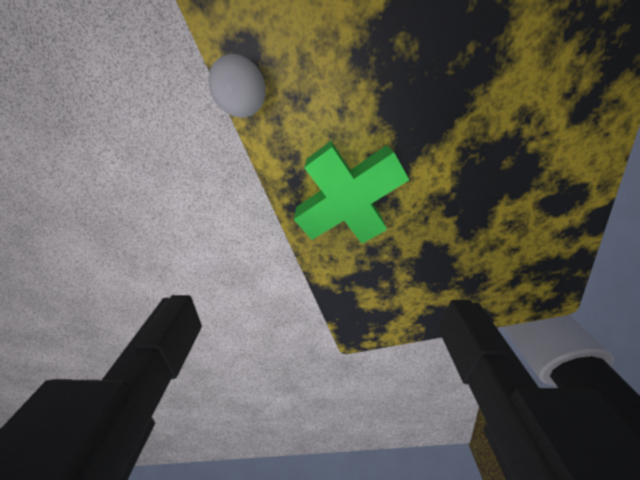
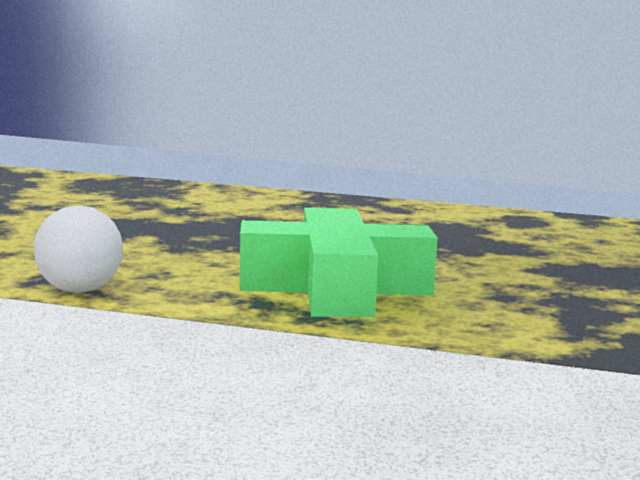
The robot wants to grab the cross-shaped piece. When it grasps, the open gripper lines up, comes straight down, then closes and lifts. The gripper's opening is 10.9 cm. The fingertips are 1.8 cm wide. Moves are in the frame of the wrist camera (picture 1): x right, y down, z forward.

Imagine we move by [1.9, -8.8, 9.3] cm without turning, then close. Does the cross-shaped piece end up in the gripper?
Yes.
